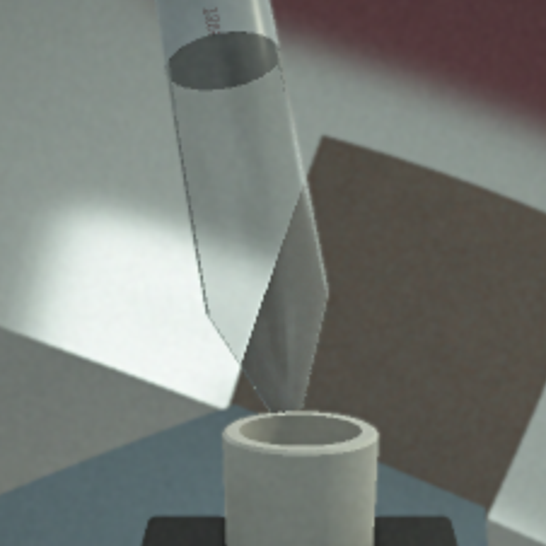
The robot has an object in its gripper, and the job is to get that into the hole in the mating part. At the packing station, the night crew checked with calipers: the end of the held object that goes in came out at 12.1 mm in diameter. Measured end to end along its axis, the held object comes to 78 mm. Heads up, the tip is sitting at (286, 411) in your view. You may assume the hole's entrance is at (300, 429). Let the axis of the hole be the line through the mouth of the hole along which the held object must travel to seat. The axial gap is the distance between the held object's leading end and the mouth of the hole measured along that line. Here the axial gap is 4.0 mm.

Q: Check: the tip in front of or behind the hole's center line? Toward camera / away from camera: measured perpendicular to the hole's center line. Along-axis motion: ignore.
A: in front

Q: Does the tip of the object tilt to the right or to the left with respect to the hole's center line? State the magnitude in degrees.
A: right, 10°

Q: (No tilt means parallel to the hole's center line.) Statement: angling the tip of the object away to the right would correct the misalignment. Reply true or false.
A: false

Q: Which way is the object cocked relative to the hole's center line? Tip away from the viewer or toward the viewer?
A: toward

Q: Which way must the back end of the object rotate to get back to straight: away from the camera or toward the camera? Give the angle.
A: Toward the camera, 15°

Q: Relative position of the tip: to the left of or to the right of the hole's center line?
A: left

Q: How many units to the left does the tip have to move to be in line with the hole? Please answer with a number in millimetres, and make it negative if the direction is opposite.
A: -1.4

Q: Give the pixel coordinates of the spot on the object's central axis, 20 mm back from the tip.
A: (251, 216)

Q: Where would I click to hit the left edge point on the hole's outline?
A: (239, 429)

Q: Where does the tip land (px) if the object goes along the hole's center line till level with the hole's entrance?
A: (286, 451)
